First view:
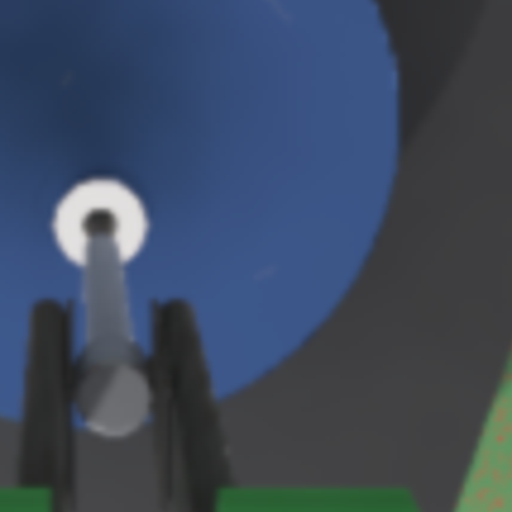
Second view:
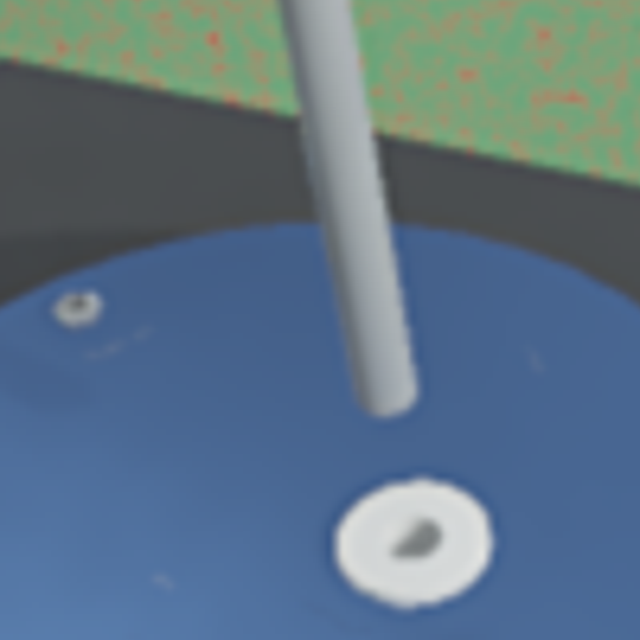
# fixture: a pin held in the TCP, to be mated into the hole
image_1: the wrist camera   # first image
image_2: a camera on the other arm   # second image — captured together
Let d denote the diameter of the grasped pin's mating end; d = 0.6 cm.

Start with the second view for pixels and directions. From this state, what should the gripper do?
It's lined up and straight, so guide it straight in.
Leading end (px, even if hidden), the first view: (101, 251)
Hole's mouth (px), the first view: (100, 225)
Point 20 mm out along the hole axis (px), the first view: (102, 249)
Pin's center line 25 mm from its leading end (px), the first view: (105, 288)
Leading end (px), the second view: (386, 398)
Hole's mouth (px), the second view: (412, 538)
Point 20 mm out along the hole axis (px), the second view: (386, 401)
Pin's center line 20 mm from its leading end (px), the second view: (357, 244)
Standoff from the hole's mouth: 20.6 mm
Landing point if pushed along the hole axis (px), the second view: (413, 539)
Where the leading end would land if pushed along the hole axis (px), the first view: (99, 226)
